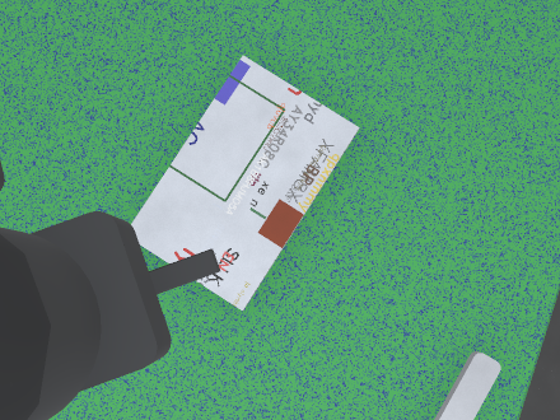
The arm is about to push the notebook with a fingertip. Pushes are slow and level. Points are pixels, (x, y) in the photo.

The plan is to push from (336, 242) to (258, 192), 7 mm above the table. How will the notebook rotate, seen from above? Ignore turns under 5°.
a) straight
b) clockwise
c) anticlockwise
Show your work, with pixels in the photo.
In the photo, it goes mostly left.
The center of mass is at (243, 181).
The push's line passes through the center of mass.
Pushing left, through the center of mass, slides it with almost no turn.
Answer: a
